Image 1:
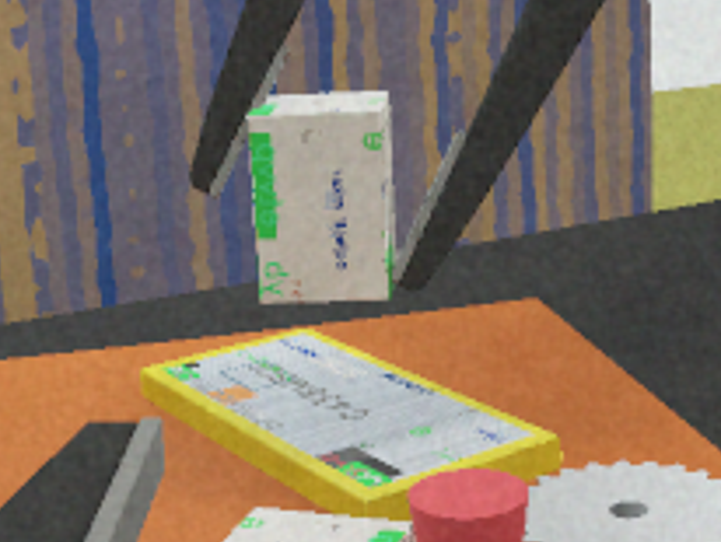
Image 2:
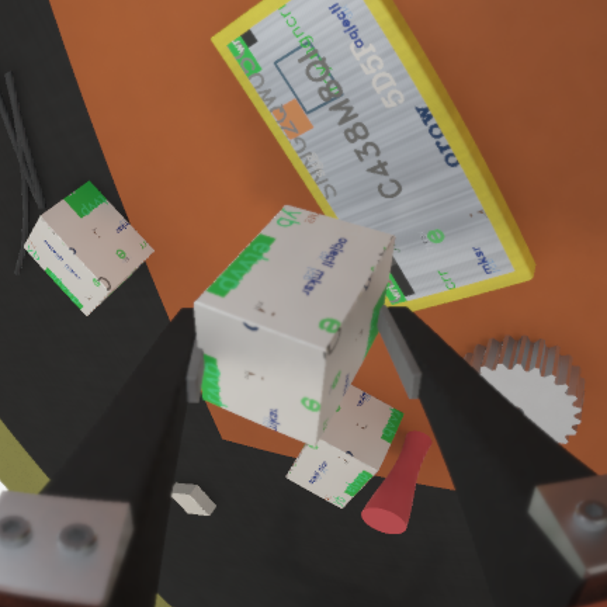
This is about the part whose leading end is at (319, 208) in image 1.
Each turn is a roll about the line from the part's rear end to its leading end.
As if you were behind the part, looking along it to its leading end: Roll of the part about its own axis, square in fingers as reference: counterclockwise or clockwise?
clockwise

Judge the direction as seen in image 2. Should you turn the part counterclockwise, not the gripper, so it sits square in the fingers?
yes

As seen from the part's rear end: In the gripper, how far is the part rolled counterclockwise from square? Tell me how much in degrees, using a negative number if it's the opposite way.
-28

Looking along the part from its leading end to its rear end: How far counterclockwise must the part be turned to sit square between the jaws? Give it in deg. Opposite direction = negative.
-28
